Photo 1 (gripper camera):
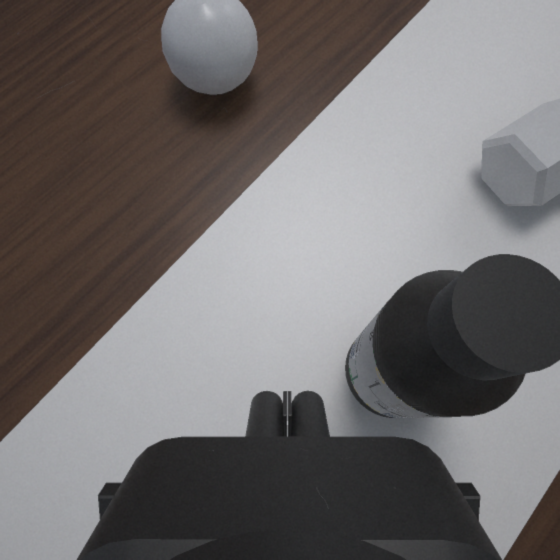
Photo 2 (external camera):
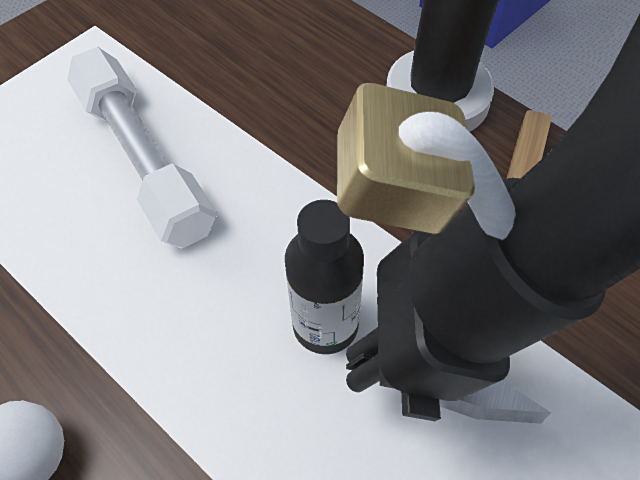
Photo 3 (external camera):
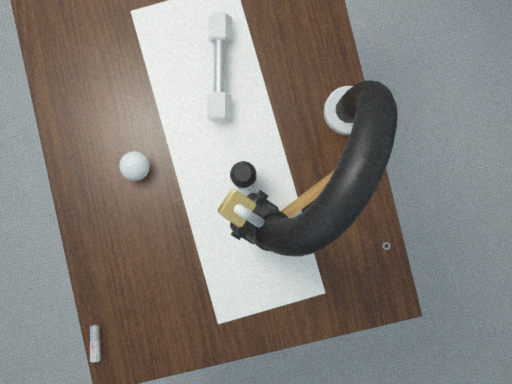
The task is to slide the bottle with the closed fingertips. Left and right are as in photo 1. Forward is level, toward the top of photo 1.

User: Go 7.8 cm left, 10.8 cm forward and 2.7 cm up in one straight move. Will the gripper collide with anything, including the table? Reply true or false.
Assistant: false
